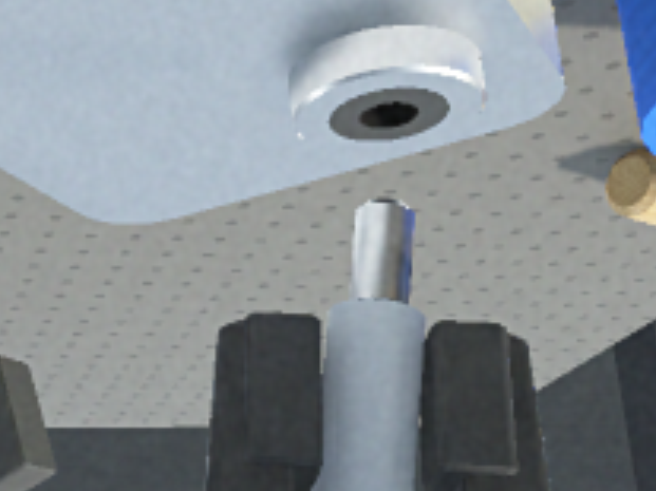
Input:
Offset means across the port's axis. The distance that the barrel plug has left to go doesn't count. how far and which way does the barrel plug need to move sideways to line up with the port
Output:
1.3 mm right
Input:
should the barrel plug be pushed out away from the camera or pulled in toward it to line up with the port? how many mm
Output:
pushed out away from the camera, 6.4 mm
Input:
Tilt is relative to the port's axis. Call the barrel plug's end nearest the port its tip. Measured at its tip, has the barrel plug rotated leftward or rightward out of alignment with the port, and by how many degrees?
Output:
Rightward, 10.6°
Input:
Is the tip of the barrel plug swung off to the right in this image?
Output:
Yes.
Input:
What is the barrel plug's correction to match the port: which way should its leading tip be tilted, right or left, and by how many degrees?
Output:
Left, 10.6 degrees
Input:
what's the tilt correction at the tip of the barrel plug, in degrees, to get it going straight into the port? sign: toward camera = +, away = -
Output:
+4.6°
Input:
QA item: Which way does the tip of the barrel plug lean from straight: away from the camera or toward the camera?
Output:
The tip leans 4.6° away from the camera.
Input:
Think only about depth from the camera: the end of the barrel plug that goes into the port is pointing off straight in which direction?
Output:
Away from the camera
